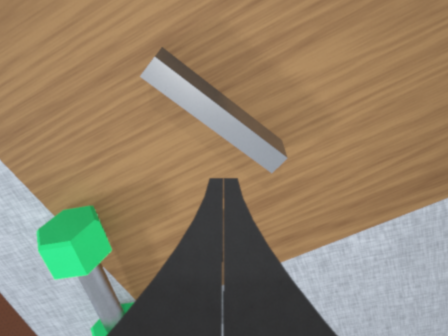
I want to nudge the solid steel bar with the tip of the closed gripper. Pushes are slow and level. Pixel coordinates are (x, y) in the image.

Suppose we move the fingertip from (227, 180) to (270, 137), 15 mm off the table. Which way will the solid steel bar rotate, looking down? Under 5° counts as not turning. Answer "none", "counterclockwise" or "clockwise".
counterclockwise
